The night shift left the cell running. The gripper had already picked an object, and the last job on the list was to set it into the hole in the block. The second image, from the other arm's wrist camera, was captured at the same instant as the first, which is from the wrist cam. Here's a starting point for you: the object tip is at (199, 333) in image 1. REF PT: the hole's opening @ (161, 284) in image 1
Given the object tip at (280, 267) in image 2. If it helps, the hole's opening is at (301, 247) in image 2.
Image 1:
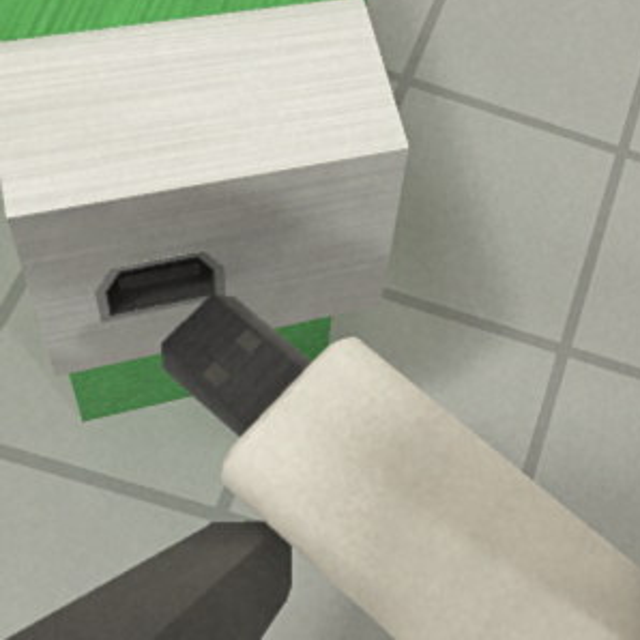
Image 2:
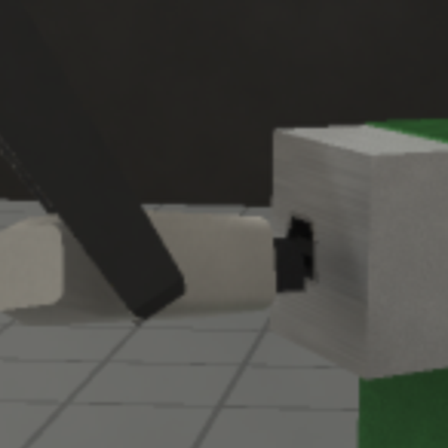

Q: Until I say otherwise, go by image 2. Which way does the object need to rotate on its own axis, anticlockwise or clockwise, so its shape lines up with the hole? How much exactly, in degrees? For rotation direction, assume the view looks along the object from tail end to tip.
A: 16 deg clockwise

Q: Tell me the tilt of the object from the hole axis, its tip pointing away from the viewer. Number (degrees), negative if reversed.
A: 32

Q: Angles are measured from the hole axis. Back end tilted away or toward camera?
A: toward

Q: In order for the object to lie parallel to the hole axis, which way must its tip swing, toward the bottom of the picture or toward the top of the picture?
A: Up

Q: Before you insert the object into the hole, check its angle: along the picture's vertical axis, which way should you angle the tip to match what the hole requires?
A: Up

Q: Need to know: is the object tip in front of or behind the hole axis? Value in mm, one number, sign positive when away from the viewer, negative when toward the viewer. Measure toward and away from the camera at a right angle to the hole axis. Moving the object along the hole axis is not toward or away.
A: -1.7

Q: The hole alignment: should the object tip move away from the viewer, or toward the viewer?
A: Away
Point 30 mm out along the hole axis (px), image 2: (91, 267)
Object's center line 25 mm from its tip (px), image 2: (168, 267)
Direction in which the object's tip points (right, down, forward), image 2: [0.42, 0.16, 0.89]
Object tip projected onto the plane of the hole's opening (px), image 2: (307, 264)
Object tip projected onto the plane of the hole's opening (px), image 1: (190, 289)
